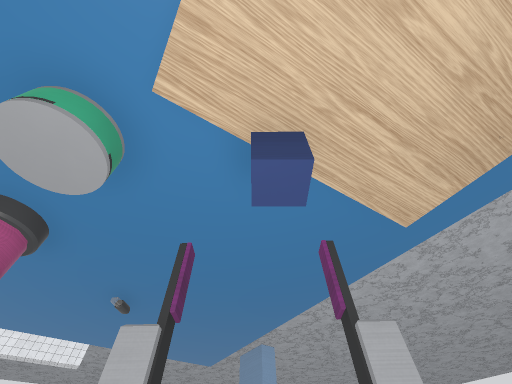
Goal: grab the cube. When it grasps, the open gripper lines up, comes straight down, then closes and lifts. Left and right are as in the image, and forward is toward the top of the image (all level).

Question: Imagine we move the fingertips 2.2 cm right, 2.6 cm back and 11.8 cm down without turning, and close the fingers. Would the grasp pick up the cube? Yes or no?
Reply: Yes

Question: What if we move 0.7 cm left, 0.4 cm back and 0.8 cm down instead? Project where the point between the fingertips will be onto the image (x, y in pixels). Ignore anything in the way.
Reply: [242, 239]

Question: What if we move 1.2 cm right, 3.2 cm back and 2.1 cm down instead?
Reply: [275, 251]
